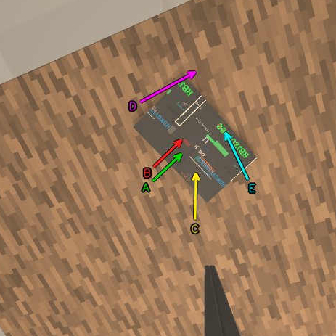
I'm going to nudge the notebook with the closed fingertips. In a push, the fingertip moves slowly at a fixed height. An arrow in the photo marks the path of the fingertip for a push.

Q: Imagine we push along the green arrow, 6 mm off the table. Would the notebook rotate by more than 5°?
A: No
